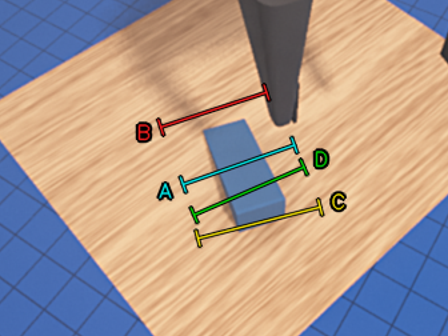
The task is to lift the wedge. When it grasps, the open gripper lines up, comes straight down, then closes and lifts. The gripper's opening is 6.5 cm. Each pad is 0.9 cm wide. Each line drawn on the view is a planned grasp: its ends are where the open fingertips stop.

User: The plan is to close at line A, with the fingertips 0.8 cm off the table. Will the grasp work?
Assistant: Yes
